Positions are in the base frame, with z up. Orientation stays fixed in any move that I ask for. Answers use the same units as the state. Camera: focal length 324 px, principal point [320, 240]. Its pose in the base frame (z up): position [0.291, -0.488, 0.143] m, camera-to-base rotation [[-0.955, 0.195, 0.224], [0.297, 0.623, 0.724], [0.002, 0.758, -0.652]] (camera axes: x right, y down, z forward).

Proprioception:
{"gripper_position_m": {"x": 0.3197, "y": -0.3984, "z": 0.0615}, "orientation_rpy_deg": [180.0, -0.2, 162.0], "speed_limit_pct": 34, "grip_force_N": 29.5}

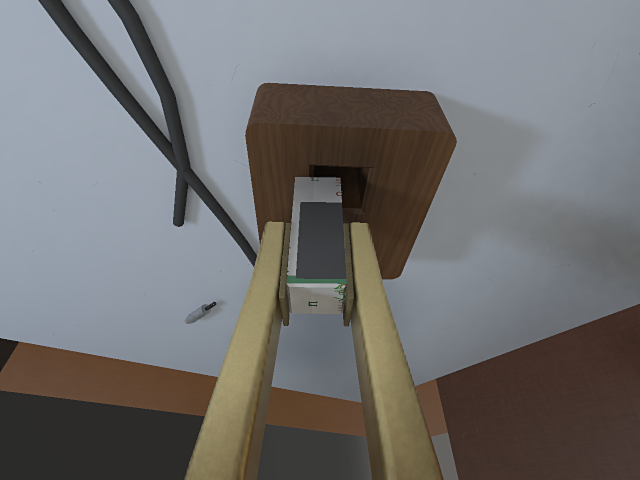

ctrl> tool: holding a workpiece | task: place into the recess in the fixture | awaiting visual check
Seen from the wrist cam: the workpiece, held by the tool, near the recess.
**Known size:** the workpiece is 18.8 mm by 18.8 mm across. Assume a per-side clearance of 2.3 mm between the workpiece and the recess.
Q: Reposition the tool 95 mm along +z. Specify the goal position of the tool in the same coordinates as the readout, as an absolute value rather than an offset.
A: {"x": 0.3197, "y": -0.3984, "z": 0.1565}
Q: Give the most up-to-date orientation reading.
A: [180.0, -0.2, 162.0]
